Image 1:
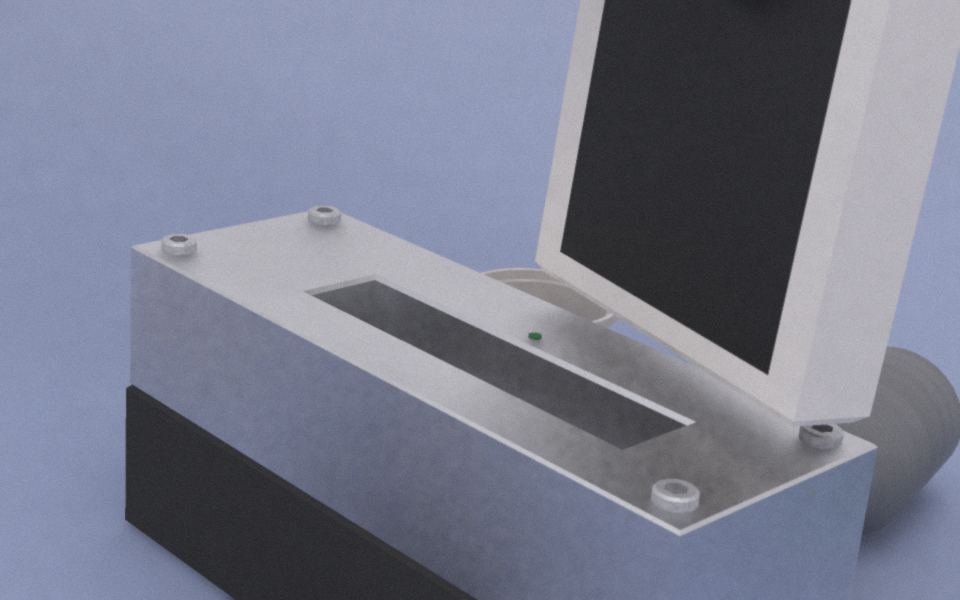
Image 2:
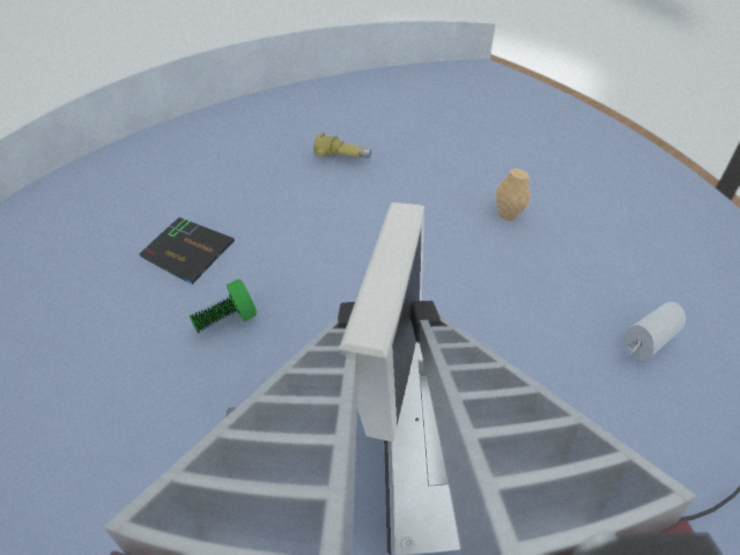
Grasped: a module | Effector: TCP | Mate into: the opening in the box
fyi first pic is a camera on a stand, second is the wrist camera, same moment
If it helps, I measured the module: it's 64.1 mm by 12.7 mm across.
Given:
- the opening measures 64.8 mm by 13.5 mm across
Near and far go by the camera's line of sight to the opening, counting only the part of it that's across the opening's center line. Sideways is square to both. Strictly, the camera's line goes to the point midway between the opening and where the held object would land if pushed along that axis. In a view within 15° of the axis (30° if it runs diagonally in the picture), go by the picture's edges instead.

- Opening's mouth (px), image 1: (485, 352)
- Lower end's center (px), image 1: (684, 340)
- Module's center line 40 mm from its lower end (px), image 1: (740, 64)
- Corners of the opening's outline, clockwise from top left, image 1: (308, 291), (375, 275), (688, 421), (622, 446)
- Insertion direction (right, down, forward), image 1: [-0.08, 0.93, 0.35]
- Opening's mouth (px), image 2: (438, 418)
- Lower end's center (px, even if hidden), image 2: (395, 379)
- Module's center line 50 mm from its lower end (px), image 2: (392, 321)
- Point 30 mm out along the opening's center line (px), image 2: (450, 394)
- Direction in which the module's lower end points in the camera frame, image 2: [0.08, 0.67, 0.74]
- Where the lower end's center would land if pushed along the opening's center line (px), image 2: (395, 382)
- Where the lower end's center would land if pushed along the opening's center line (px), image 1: (680, 368)
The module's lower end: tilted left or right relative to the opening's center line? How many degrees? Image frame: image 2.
Right, 5°
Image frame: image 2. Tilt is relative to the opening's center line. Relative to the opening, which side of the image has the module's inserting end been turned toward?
Right
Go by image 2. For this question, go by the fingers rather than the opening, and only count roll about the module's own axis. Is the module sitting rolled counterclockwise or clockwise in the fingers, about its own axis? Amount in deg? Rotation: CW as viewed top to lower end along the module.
Clockwise, 15°
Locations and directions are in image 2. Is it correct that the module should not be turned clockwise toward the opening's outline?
Yes
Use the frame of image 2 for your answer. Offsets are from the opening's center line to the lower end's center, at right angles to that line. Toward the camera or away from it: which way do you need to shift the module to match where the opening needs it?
Toward
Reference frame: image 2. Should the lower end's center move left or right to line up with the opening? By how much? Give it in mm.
Right, 25.7 mm
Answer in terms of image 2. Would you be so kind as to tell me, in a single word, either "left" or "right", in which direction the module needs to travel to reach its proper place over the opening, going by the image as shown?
right
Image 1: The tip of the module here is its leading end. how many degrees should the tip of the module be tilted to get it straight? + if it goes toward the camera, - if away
-4°
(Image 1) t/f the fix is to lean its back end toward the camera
true
